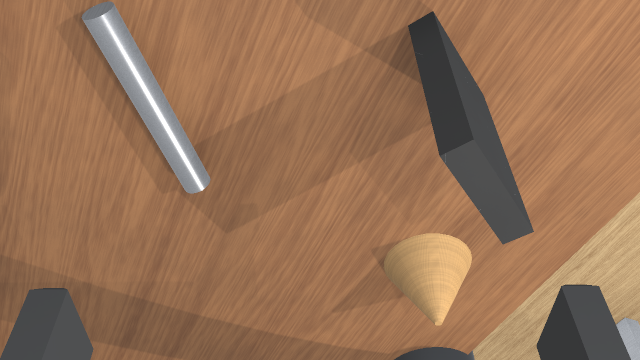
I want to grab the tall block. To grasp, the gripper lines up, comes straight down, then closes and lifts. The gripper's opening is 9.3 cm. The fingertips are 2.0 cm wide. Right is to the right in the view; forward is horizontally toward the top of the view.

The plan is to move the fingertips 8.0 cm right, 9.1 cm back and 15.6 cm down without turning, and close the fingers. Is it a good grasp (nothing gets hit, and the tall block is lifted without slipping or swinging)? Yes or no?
Yes

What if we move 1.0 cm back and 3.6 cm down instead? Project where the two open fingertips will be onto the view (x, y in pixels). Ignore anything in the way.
[133, 220] and [496, 218]
